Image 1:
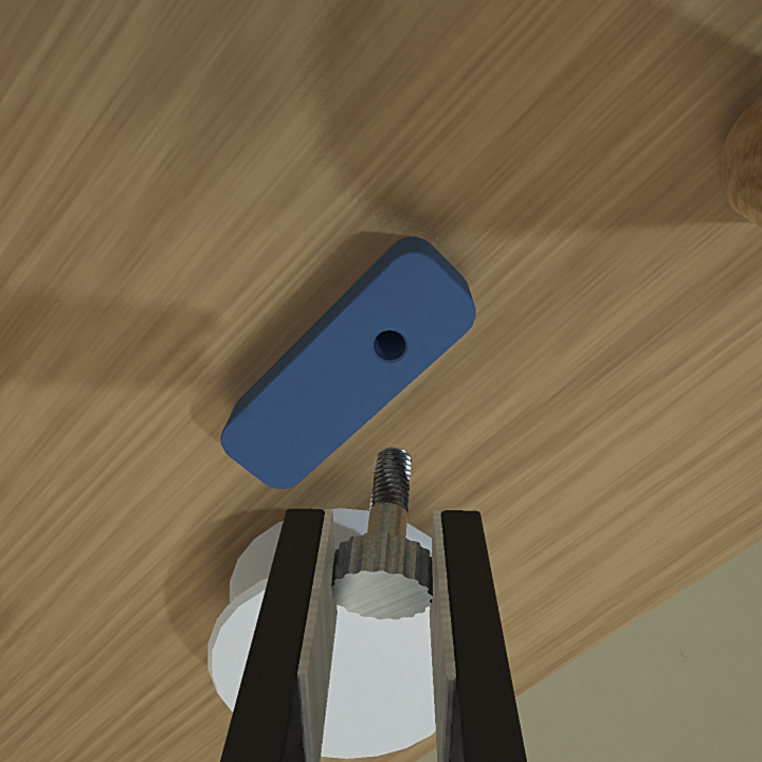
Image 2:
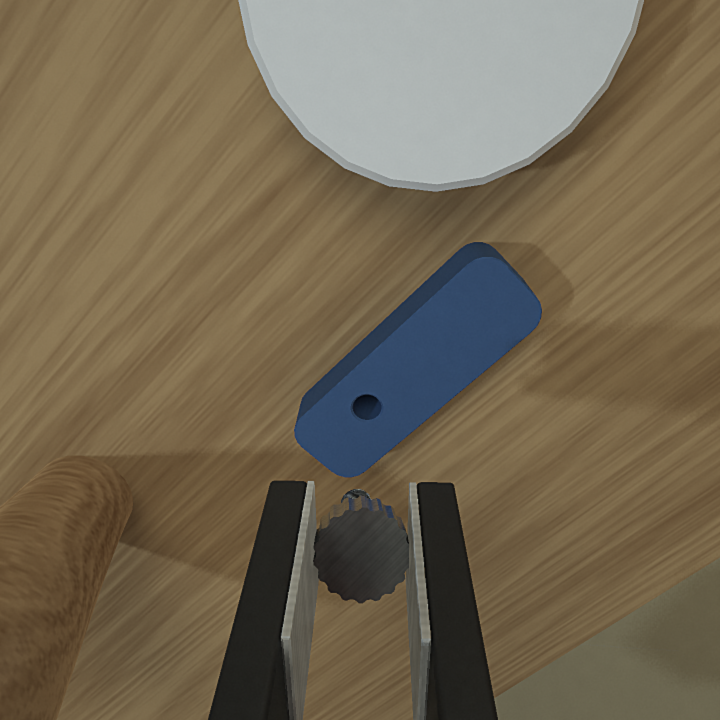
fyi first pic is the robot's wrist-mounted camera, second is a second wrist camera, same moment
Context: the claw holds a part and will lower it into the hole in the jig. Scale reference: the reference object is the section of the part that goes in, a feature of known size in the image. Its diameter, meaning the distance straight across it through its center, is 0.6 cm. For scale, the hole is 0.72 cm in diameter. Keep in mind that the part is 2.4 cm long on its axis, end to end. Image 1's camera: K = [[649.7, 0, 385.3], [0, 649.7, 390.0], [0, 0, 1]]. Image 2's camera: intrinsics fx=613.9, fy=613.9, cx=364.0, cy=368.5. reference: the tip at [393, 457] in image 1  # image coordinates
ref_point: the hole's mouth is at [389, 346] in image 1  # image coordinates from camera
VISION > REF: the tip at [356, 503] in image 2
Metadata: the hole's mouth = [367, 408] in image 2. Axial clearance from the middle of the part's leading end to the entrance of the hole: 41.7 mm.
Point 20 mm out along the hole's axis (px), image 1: [388, 385]
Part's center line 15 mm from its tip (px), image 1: [386, 537]
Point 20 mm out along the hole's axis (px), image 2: [365, 452]
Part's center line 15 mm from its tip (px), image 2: [359, 532]
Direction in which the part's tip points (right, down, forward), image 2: [-0.05, -0.09, 0.99]
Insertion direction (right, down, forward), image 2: [0.02, -0.42, 0.91]
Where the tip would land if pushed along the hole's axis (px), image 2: [361, 398]
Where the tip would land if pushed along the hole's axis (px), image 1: [395, 358]
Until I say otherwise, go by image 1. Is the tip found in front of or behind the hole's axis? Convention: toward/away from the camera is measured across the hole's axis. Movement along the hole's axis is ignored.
Behind
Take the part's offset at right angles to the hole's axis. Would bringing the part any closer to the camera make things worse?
No
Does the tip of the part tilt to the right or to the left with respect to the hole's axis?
Right
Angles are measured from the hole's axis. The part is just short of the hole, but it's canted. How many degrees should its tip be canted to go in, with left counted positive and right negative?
+3°
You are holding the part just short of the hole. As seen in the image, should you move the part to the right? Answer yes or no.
No
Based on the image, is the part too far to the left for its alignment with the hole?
No
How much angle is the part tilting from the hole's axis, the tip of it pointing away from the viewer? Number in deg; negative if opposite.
-20
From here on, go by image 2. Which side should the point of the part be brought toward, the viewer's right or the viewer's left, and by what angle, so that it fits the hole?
The viewer's right, 3°
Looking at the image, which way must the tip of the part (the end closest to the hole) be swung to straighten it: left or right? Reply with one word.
right
